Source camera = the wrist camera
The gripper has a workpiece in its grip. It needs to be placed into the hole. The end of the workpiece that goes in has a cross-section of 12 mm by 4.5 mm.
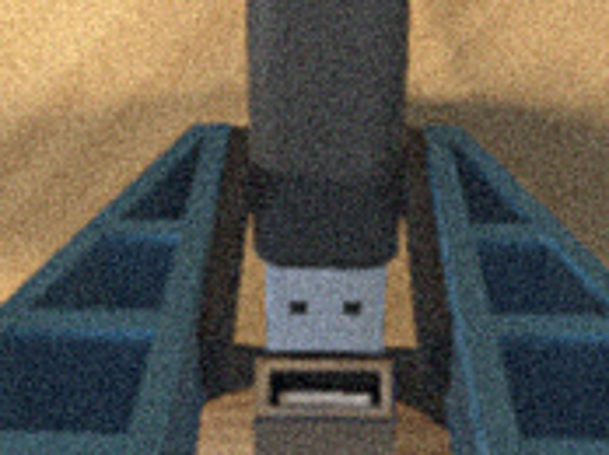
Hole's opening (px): [324, 388]
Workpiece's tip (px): [325, 337]
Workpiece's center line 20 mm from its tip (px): [326, 175]
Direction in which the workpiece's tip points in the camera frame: [0.00, 0.87, 0.50]
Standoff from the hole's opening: 9.3 mm
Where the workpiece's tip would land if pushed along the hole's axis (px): [324, 388]
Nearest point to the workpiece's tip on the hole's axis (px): [325, 338]
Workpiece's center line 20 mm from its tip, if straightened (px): [326, 209]
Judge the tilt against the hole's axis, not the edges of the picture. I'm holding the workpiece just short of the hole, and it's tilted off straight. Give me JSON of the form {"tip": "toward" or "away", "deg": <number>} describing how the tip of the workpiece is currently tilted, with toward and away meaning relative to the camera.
{"tip": "toward", "deg": 14}
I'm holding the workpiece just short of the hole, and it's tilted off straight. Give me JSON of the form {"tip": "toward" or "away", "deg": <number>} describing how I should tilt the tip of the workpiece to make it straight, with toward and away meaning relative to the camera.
{"tip": "away", "deg": 14}
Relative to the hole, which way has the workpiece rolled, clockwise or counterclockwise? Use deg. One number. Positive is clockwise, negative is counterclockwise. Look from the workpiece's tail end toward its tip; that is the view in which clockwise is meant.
0
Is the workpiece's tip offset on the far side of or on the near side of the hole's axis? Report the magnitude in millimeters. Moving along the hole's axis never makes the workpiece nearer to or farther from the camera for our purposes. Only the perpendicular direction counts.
0.0 mm
